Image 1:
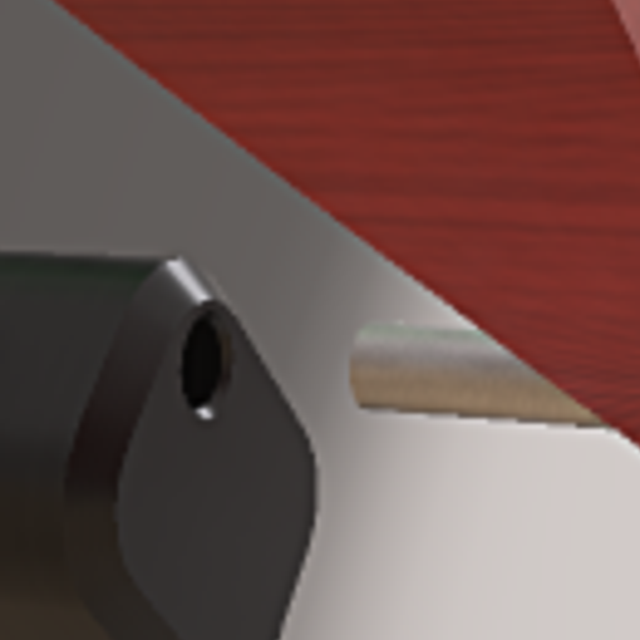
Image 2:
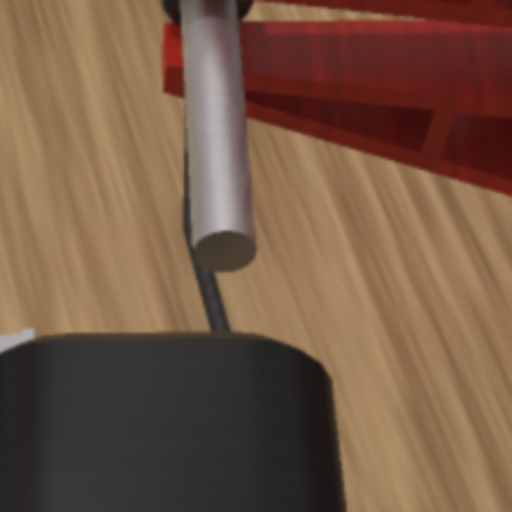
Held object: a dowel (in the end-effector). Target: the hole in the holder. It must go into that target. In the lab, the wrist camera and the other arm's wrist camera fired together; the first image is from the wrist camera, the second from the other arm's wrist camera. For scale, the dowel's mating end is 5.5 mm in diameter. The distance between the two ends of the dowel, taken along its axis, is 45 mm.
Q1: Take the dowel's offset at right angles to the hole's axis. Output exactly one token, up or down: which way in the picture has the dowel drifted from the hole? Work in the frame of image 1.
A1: up
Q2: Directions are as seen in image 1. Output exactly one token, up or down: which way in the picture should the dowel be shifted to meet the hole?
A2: down
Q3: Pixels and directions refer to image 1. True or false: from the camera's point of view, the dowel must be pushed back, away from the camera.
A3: False
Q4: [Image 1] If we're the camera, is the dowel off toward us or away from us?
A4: away from us
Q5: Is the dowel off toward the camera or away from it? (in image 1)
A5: away
